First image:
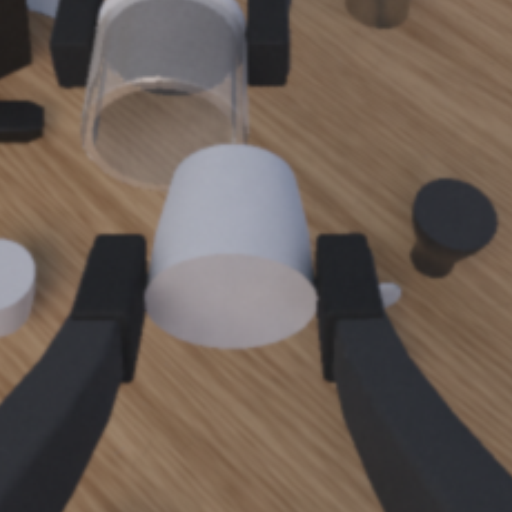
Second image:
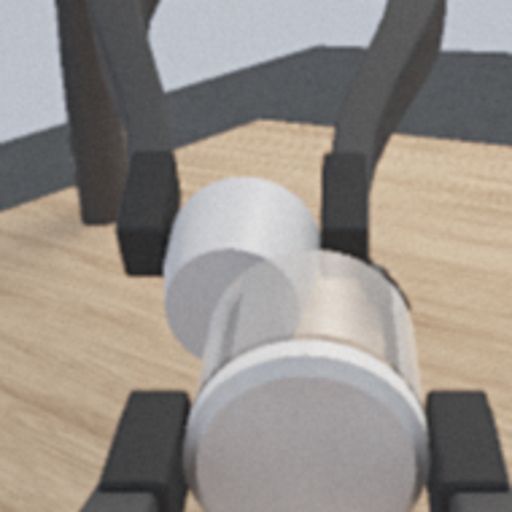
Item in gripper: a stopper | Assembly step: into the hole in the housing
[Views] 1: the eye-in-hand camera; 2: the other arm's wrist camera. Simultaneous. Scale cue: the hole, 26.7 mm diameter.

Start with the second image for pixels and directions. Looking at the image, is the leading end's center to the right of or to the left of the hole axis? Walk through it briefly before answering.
Leading end at (232, 310), hole at (311, 342)
Gap along the axis ≈ 11.2 mm
Pushed straight in, it lands at (225, 343)
Its miss has a component of 85.0 px to the left
Scale that way ≈ 6.53 px/mm
Offset = 85.0 / 6.53 = 13.0 mm
Answer: Left
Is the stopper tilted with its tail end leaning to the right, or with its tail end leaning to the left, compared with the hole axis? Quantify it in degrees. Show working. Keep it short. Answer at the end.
Leading end at (232, 310)
20 mm back along its center line: (244, 258)
If it were straight, that would be at (242, 258)
The difference has a component of 1.9 px to the right
At about 5.58 px/mm, that's 1.9 / 5.58 = 0.3 mm
Its tail end leans asin(0.3 / 20) = 1° that way, so its leading end points to the left
Answer: Right, 1 degree
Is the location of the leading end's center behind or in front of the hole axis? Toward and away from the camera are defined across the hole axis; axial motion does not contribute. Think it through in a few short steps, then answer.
The second image: leading end at (232, 310), hole at (311, 342)
The first image: leading end at (234, 185), hole at (164, 139)
Let g be the gap along the axis, d the offset away from the second image's camera, and s the offset to the right in the second image
s ≈ -13.0 mm
In the second image it looks 4.7 mm out along the axis: 0.49 g - 0.87 d - 0.07 s = 4.7
In the first image it looks 7.3 mm out along the axis: 0.74 g + 0.65 d + 0.17 s = 7.3
Solving: g = 11.2 mm, d = 1.9 mm
Answer: Behind
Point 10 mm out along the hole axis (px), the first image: (161, 180)
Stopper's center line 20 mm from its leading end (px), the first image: (231, 280)
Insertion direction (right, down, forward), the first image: [-0.03, -0.71, 0.70]
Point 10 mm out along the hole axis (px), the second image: (312, 311)
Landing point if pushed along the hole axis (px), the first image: (234, 139)
